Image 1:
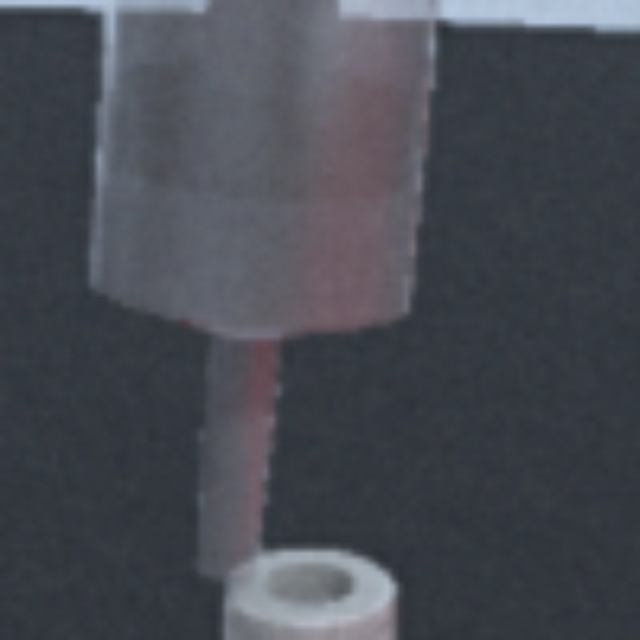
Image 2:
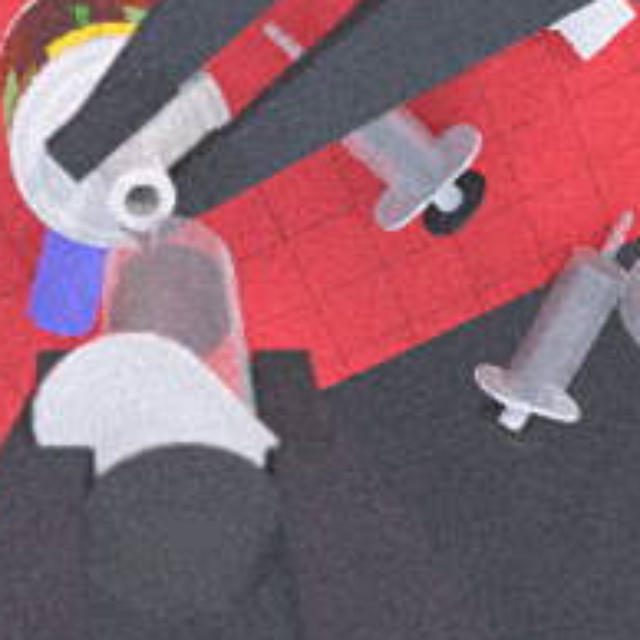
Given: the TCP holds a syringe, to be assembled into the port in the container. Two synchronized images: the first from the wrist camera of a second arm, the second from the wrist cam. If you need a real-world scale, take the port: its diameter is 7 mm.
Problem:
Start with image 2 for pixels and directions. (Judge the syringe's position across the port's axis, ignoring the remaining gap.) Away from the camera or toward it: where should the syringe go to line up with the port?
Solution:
Toward it
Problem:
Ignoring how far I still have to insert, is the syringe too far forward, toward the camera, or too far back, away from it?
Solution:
It's too far back.
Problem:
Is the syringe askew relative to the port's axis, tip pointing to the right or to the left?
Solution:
Right
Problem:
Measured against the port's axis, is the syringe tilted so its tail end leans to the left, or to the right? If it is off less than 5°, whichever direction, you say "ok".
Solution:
Left
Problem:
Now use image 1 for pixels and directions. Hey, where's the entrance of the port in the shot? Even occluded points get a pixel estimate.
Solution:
x=308, y=583
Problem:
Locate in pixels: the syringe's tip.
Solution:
x=226, y=570
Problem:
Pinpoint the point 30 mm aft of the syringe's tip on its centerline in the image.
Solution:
x=259, y=168
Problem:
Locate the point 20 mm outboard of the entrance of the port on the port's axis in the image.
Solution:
x=310, y=328
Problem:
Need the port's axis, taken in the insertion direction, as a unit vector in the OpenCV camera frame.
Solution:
[0.02, 0.93, 0.37]
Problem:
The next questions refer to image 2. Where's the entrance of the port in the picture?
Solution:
x=142, y=201
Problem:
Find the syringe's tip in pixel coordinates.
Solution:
x=165, y=223
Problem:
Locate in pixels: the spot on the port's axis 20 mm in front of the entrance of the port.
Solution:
x=159, y=246
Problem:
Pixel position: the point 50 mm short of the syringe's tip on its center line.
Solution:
x=173, y=358
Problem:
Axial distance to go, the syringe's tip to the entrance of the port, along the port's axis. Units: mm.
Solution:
1 mm
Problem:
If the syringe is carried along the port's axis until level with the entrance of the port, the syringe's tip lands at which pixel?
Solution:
x=164, y=221
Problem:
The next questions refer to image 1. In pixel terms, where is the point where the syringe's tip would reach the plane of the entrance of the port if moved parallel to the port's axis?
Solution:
x=226, y=585
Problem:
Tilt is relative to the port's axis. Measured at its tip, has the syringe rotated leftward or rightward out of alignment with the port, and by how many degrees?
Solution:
Leftward, 5°
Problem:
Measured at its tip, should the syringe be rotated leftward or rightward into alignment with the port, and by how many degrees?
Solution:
Rightward, 5°
